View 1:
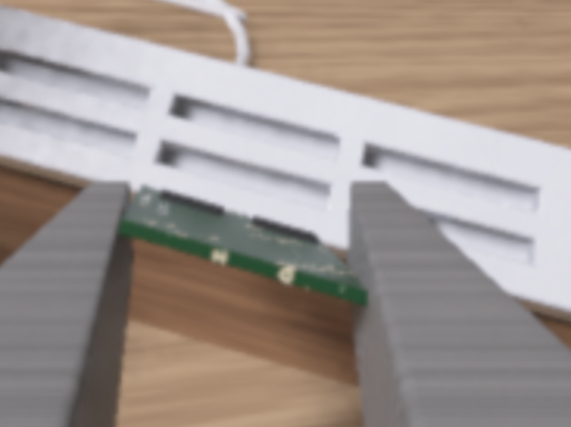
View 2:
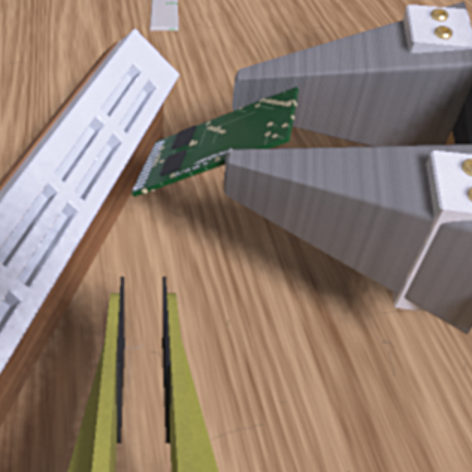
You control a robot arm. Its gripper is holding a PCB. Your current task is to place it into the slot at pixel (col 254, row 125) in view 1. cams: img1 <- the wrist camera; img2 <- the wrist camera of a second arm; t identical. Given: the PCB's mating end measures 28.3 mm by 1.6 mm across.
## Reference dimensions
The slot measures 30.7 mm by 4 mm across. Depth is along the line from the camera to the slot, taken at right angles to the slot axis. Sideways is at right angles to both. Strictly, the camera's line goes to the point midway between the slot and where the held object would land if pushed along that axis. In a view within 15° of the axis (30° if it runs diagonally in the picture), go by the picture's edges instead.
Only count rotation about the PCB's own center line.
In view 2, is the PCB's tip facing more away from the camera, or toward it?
away
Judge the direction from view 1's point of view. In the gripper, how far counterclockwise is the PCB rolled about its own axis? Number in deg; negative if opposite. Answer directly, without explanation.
-15
